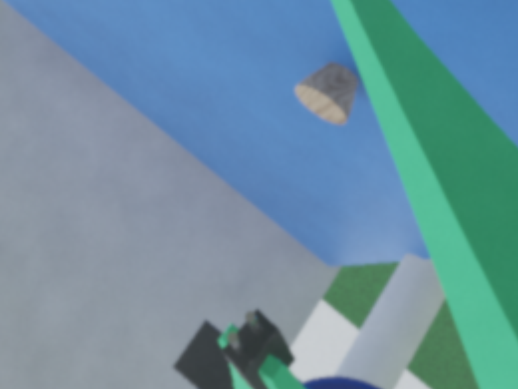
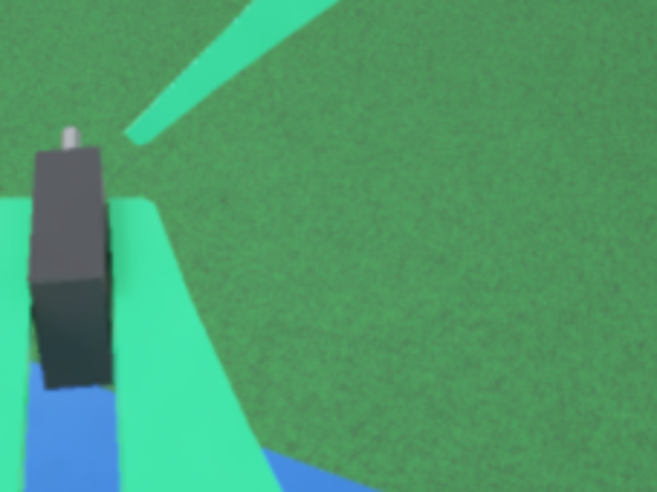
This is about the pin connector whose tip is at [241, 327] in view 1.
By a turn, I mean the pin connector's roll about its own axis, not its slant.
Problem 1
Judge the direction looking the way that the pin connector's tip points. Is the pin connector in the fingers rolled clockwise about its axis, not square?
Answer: no
